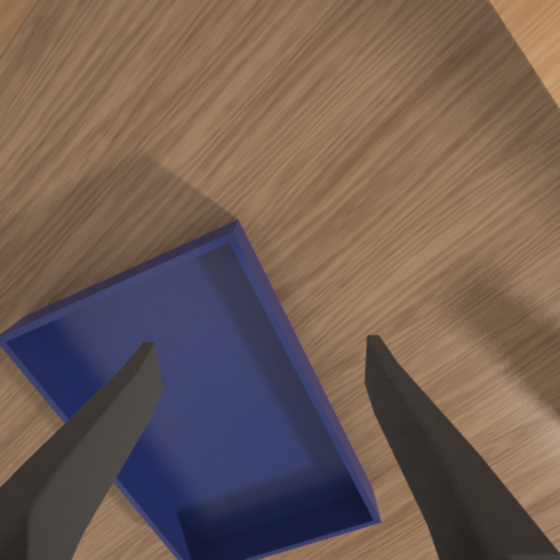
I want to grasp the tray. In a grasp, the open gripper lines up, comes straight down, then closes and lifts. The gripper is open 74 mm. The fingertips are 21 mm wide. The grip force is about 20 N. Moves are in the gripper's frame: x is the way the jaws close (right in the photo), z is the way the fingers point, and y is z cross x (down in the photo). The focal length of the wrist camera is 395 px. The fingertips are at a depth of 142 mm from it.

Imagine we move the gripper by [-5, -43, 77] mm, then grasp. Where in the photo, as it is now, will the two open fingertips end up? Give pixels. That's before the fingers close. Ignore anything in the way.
[180, 206] and [328, 200]

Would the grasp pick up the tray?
No
